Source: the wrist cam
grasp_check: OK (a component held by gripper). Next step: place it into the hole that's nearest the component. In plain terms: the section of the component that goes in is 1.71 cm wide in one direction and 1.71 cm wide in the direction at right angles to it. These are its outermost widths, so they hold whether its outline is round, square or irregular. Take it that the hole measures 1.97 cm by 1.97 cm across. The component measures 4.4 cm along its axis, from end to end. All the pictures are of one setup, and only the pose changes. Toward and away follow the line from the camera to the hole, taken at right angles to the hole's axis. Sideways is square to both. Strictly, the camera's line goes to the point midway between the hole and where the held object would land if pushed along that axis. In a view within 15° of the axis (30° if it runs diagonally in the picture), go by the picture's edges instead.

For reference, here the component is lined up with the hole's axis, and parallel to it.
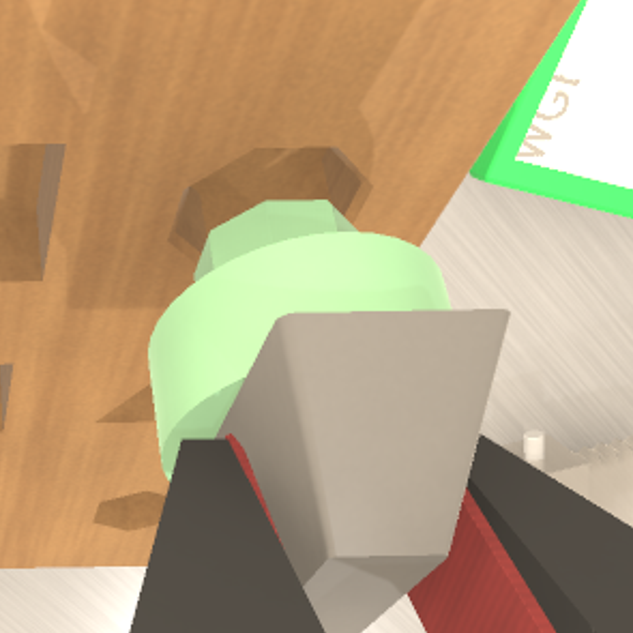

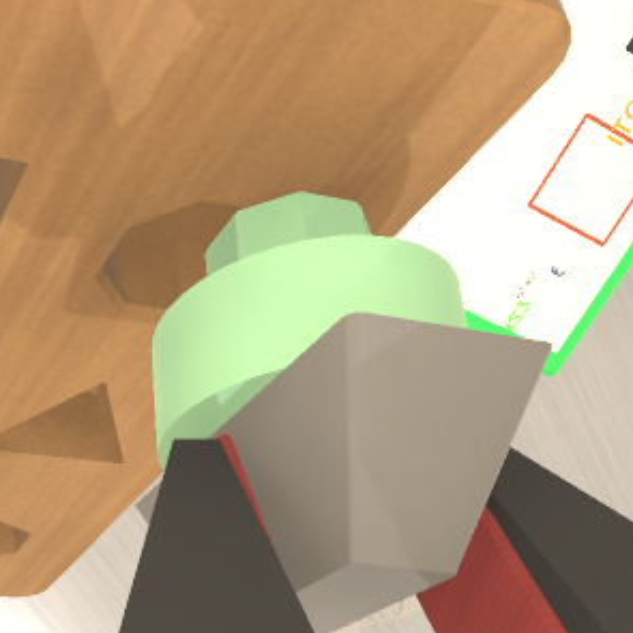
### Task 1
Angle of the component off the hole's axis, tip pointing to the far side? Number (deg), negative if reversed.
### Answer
-2.2
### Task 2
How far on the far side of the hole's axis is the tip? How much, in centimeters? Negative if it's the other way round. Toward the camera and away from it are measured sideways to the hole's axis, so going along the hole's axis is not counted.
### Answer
-0.3
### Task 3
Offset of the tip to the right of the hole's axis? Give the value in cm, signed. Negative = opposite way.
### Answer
1.1
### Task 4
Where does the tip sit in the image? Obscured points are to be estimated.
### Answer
(287, 240)
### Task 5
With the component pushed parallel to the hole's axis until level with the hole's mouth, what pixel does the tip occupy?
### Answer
(285, 229)
